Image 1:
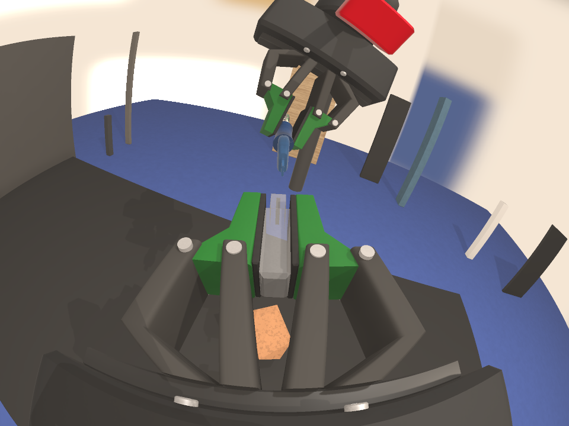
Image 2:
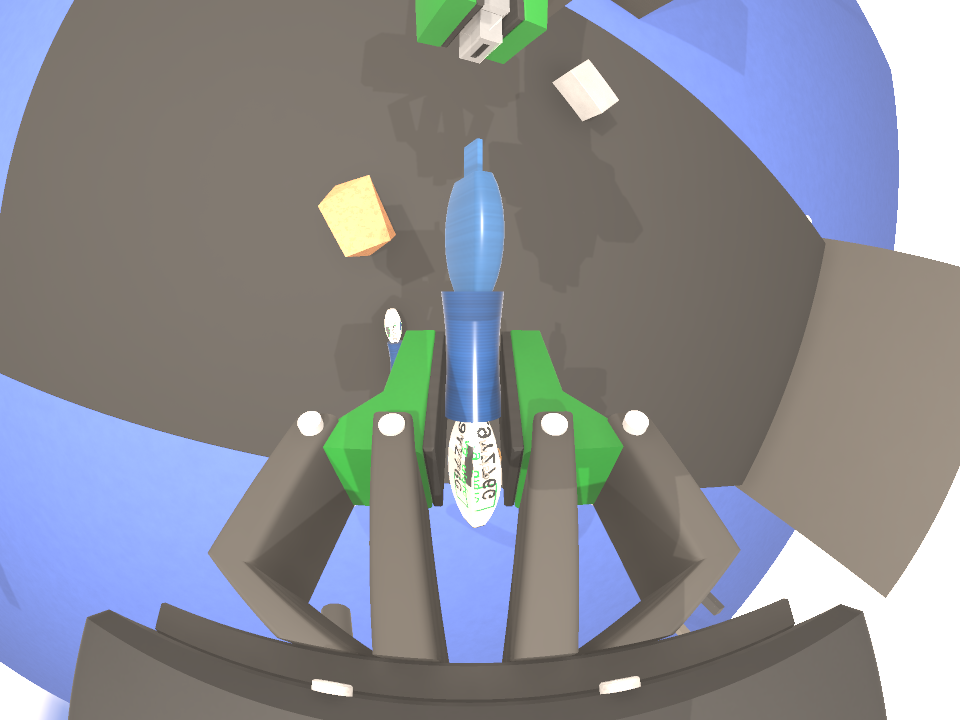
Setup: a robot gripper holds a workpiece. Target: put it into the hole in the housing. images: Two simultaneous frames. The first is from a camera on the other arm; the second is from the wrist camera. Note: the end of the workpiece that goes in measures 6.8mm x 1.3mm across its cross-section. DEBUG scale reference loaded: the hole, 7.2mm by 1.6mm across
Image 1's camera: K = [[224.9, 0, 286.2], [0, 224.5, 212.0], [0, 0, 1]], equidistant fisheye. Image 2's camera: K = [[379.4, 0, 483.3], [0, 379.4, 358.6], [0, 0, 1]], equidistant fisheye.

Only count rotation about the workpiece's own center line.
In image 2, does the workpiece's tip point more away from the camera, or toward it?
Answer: Away

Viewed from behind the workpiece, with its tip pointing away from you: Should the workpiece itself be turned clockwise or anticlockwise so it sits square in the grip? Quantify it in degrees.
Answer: Anticlockwise, 27°

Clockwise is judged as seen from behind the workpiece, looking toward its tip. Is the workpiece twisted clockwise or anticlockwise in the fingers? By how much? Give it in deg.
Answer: Clockwise, 27°
